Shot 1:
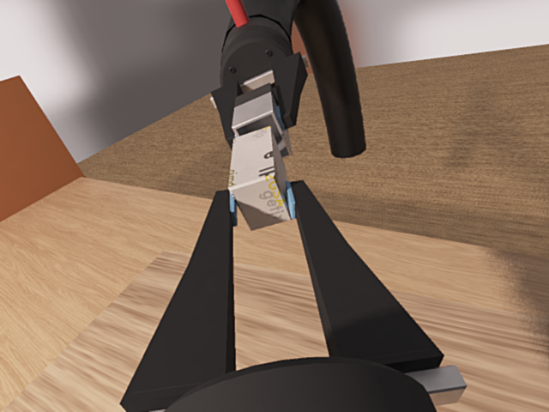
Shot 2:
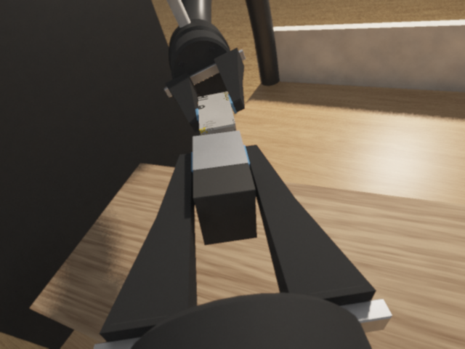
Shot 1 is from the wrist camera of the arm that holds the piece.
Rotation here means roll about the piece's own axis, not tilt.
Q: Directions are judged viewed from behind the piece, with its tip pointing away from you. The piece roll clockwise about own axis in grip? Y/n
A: no
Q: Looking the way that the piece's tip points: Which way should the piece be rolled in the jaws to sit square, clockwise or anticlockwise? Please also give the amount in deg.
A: clockwise, 14 degrees
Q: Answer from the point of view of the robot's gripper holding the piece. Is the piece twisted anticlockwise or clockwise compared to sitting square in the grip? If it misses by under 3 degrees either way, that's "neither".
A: anticlockwise
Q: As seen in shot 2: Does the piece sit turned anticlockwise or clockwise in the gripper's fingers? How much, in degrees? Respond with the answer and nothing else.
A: clockwise, 14 degrees
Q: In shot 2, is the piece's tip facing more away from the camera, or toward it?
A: toward
